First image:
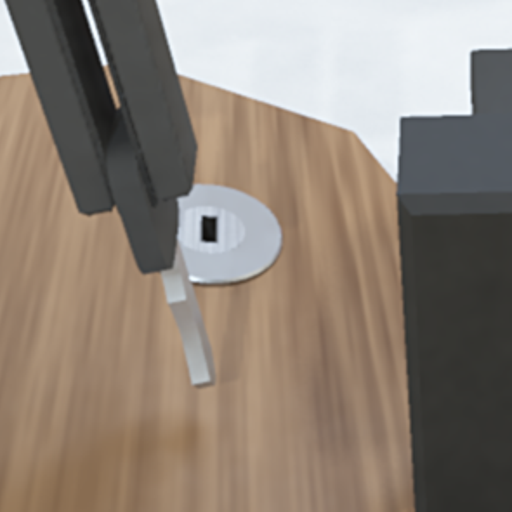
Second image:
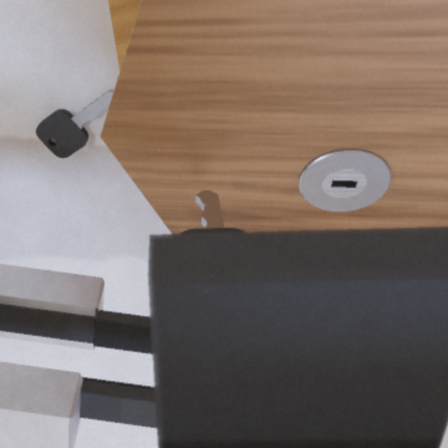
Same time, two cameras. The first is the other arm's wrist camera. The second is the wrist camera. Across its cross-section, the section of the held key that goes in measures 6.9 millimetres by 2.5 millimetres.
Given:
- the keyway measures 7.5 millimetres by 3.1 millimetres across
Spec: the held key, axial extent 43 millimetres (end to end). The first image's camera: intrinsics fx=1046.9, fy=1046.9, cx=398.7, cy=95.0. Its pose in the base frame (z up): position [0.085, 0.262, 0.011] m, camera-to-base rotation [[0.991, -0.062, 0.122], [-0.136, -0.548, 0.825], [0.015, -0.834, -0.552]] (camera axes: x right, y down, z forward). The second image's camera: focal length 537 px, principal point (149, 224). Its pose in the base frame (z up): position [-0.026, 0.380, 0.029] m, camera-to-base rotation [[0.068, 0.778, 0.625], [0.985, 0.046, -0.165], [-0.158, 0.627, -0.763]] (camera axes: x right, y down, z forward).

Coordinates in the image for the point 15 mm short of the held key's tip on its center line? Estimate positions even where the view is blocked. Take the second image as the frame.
(209, 217)

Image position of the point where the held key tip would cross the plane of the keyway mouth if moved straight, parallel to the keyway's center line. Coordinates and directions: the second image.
(207, 178)

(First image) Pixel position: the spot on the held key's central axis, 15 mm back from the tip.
(181, 300)

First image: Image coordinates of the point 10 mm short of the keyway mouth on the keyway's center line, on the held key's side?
(215, 186)

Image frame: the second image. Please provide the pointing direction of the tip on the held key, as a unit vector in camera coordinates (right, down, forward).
[0.03, -0.50, 0.87]

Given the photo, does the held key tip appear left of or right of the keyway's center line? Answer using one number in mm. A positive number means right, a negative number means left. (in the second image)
-41.9

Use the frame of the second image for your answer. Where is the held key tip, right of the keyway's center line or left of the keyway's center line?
Left

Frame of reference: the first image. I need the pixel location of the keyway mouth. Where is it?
(209, 229)

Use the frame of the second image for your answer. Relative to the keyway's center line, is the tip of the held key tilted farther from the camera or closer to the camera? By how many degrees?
19.7° farther

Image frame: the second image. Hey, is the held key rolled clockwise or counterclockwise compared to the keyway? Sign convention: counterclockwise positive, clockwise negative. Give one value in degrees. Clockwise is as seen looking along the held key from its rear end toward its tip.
-1.3

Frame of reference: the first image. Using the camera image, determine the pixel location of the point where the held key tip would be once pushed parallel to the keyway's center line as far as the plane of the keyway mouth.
(201, 413)

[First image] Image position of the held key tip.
(207, 382)

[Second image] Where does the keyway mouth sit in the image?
(344, 183)

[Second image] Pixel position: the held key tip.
(206, 193)

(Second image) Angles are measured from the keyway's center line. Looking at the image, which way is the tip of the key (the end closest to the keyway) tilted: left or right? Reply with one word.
left
